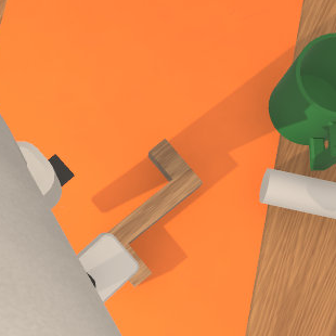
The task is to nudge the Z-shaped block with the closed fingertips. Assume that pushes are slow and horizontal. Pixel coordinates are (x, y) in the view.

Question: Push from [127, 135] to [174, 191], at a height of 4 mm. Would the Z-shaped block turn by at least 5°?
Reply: Yes.
